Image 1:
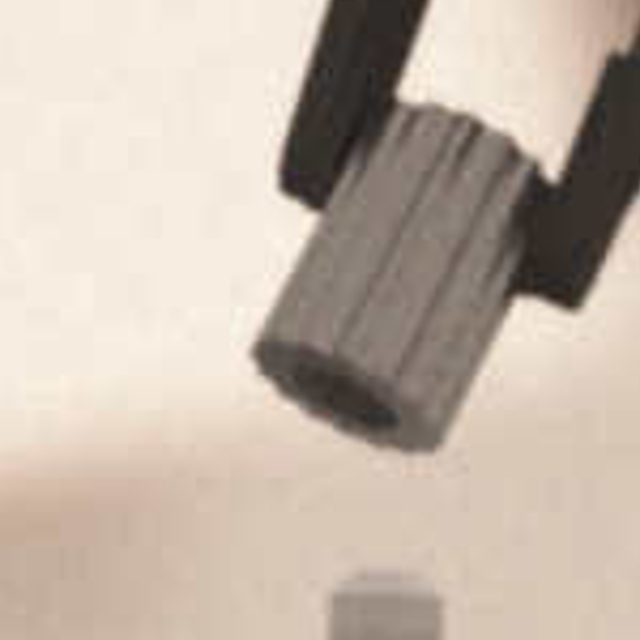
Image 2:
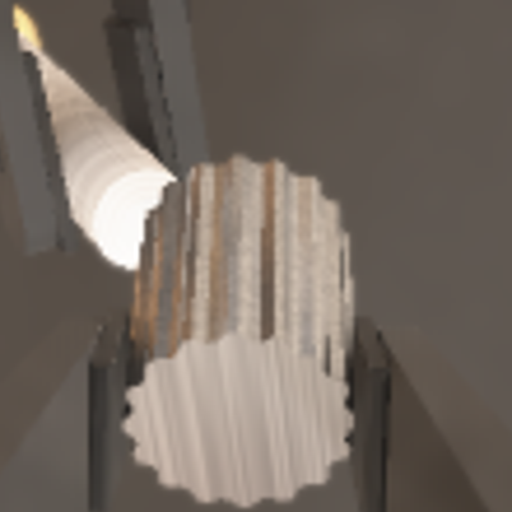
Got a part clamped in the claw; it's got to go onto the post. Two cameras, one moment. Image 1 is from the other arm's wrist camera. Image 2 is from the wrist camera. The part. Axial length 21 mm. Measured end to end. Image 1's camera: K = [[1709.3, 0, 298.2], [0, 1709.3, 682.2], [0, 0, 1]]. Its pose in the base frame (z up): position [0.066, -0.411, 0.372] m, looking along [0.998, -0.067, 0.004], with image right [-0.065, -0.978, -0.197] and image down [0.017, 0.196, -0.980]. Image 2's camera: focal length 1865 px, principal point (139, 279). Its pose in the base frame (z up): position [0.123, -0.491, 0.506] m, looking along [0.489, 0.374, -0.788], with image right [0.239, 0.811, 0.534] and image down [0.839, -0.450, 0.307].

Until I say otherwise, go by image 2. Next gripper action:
Swing the part's tail end 21° right and 15° toward the top of the picture, pivoting on its leading end. Move the part 3.4 mm left and 3.0 mm toward the bottom of the picture. Then slide it straight on.
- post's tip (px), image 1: (388, 571)
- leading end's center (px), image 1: (344, 399)
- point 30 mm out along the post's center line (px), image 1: (403, 183)
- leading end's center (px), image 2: (243, 242)
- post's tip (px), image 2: (150, 226)
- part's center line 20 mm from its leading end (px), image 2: (239, 411)
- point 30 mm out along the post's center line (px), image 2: (287, 370)
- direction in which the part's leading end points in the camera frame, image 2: [0.06, -0.62, 0.79]
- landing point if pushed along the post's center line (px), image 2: (188, 189)
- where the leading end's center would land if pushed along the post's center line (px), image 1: (338, 568)
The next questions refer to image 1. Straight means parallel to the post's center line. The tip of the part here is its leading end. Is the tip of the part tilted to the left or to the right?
The tip is tilted to the left.
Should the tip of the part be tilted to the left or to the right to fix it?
The tip should be tilted to the right.
